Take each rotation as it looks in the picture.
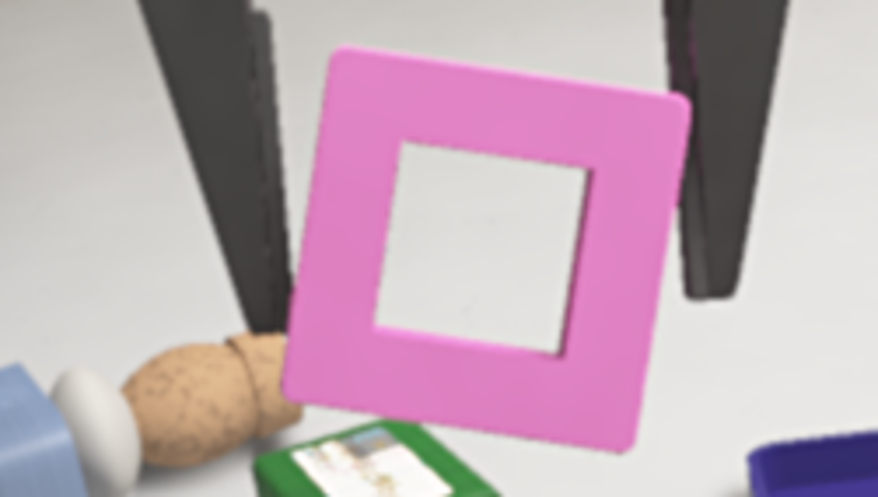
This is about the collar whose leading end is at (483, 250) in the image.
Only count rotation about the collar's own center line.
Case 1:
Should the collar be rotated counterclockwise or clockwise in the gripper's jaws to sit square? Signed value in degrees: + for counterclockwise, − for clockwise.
13
